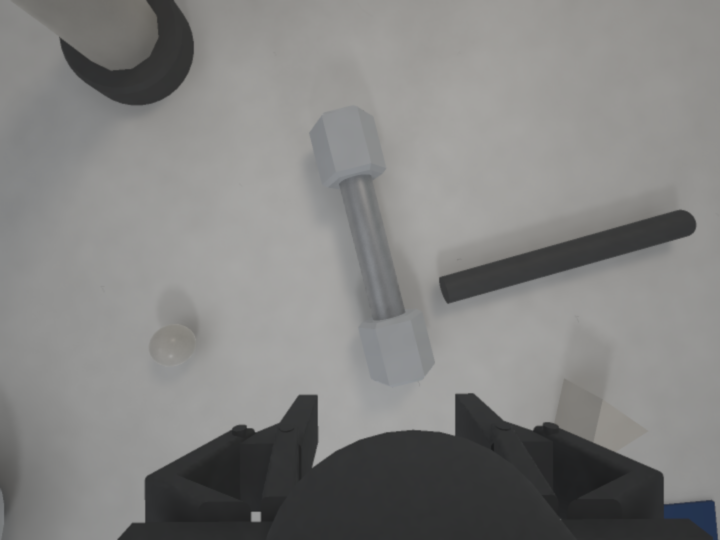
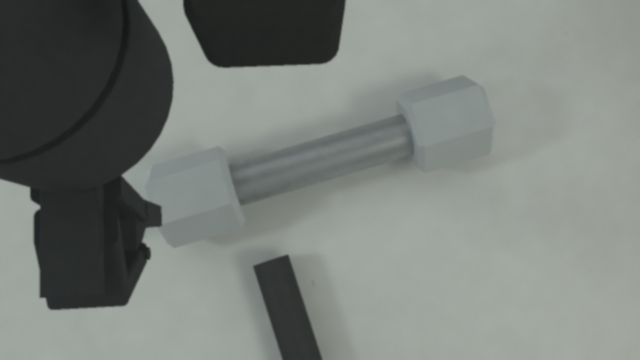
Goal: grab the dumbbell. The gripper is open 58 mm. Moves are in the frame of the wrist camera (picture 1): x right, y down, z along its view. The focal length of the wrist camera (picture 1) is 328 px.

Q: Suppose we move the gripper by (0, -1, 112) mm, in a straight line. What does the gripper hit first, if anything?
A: The dumbbell

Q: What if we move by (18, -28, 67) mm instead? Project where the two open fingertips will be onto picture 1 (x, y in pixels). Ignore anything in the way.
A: (359, 326) and (452, 325)

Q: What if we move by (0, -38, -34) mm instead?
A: (304, 349) and (485, 347)

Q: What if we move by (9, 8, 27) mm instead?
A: (343, 410) and (457, 409)

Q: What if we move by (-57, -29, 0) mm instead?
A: (183, 350) and (320, 348)
